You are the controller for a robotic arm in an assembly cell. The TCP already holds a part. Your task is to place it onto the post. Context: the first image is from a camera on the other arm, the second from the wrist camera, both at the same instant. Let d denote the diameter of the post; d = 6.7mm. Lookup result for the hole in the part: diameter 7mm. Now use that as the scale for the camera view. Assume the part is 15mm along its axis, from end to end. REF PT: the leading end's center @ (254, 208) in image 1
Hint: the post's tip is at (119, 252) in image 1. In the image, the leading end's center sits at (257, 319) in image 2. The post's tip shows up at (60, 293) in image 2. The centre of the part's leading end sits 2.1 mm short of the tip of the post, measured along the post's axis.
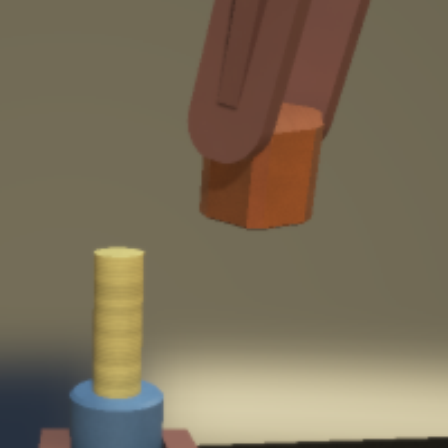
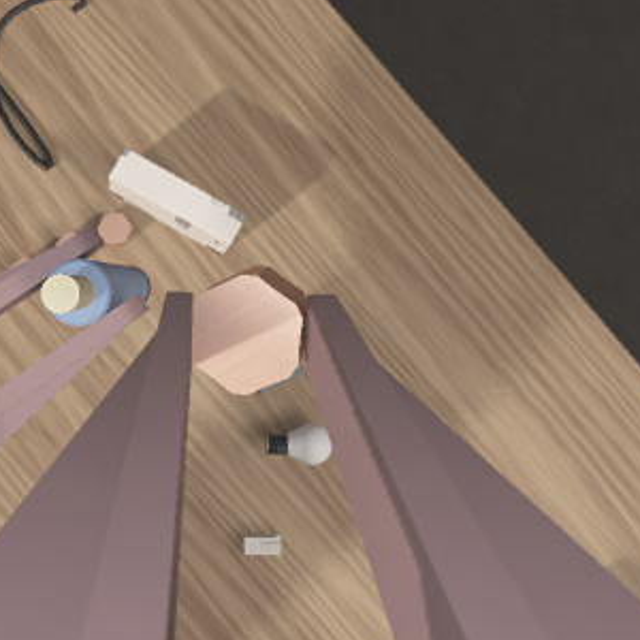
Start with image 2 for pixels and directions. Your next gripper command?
Tilt the part's back end 11° right and 7° up in the image, pivoting on its leading end. Shift the part 34.2 mm left and 4.3 mm up in the image. Then slide it straight on.

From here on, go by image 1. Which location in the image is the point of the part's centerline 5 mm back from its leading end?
(257, 178)

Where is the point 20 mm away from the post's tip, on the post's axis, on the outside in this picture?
(121, 97)

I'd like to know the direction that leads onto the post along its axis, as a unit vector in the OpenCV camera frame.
[0.00, 0.95, 0.30]

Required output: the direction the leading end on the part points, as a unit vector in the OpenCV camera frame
[0.01, 0.86, 0.50]

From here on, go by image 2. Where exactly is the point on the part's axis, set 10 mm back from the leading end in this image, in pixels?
(249, 329)

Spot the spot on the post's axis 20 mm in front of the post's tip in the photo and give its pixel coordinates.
(37, 295)

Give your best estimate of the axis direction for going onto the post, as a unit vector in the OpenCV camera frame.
[0.03, 0.07, 1.00]

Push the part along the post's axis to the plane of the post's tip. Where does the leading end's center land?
(257, 318)

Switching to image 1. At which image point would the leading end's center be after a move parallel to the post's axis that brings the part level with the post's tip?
(254, 221)

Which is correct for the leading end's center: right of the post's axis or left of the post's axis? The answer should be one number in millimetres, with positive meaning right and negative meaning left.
19.4

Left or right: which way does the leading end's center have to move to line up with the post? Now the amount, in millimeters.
Left, 19.4 mm

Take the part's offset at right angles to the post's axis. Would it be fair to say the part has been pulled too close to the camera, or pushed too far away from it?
pushed

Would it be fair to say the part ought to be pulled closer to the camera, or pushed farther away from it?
pulled
